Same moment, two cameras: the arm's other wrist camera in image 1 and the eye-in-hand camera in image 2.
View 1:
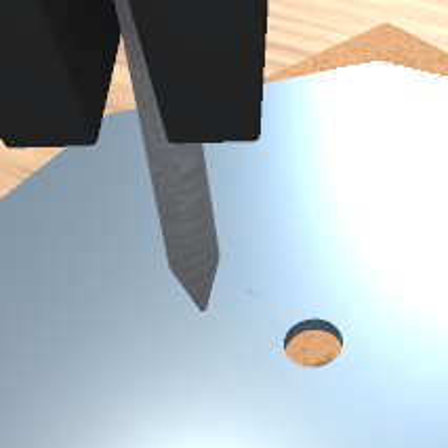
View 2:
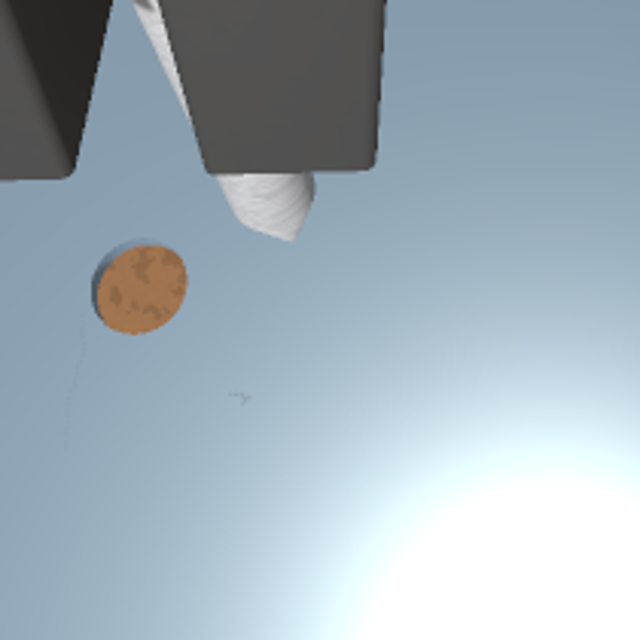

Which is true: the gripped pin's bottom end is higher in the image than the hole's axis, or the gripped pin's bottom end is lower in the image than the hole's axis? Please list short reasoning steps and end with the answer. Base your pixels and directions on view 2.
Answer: Tip at (290, 235), hole at (139, 285)
Gap along the axis ≈ 6.7 mm
Pushed straight in, it lands at (306, 262)
Its miss has a component of 22.4 px toward the top of the picture
Scale that way ≈ 15.28 px/mm
Offset = 22.4 / 15.28 = 1.5 mm
So: higher

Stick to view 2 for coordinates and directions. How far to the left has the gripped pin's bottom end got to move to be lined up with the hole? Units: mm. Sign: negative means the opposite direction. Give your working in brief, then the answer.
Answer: Tip at (290, 235), hole at (139, 285)
Gap along the axis ≈ 6.7 mm
Pushed straight in, it lands at (306, 262)
Its miss has a component of 165.2 px to the right
Scale that way ≈ 15.19 px/mm
Offset = 165.2 / 15.19 = 10.9 mm
So: 10.9

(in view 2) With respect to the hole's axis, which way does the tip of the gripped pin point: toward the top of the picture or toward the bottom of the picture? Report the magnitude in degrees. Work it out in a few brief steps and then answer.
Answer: Tip at (290, 235)
10 mm back along its center line: (265, 174)
If it were straight, that would be at (263, 189)
The difference has a component of 15.3 px toward the top of the picture
At about 17.31 px/mm, that's 15.3 / 17.31 = 0.9 mm
Its tail end leans asin(0.9 / 10) = 5° that way, so its tip points toward the bottom of the picture
So: 5° down

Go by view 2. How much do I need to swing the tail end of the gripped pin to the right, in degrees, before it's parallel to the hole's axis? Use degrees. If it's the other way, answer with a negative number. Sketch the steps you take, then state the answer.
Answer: Tip at (290, 235)
10 mm back along its center line: (265, 174)
If it were straight, that would be at (263, 189)
The difference has a component of 0.3 px to the right
At about 17.7 px/mm, that's 0.3 / 17.7 = 0.0 mm
Its tail end leans asin(0.0 / 10) = 0° that way
So: 0
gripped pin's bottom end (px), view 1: (203, 308)
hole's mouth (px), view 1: (313, 342)
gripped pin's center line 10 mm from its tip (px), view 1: (190, 240)
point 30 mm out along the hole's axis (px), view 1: (299, 108)
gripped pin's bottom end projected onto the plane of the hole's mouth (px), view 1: (209, 354)

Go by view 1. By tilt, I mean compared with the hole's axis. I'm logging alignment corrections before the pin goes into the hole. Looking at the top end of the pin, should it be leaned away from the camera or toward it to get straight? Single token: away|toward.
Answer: away
